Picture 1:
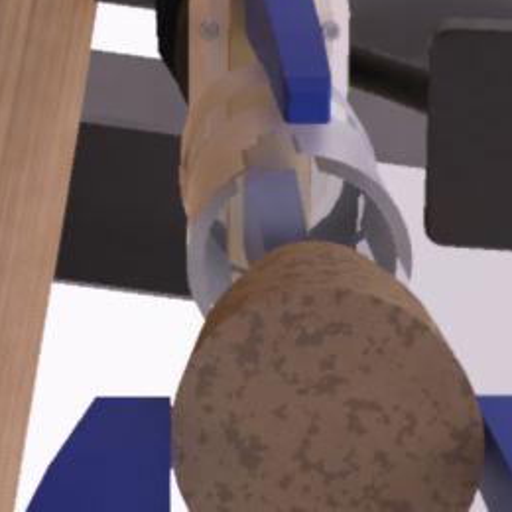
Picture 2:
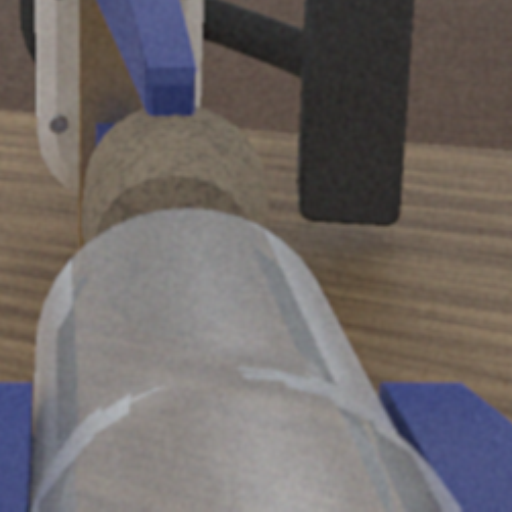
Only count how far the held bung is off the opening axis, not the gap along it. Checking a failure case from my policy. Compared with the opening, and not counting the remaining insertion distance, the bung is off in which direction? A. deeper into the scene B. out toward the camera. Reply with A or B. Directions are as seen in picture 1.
B
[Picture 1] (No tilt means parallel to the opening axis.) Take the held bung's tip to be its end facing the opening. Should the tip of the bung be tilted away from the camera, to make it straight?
No
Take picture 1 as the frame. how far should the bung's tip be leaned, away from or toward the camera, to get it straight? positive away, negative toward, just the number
-7°
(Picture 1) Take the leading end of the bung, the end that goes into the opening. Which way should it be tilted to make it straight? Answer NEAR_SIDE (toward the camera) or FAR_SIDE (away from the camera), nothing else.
NEAR_SIDE
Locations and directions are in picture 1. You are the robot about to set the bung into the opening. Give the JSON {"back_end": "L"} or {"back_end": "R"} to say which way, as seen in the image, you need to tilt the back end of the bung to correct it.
{"back_end": "R"}
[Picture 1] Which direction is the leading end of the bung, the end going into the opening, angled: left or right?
right
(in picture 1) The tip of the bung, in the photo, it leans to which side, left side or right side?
right
